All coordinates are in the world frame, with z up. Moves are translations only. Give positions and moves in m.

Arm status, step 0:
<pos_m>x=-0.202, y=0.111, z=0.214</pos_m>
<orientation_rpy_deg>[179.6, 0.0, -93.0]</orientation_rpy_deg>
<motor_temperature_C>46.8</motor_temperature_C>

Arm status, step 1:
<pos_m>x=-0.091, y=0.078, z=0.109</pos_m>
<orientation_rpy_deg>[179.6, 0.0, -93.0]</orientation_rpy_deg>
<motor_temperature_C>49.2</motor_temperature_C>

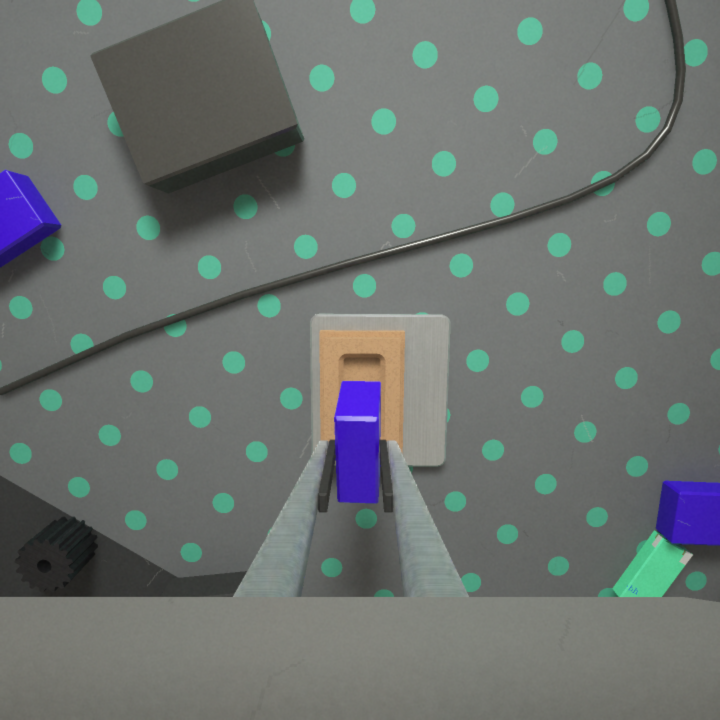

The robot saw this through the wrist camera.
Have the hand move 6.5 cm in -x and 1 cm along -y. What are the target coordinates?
x=-0.156, y=0.068, z=0.109
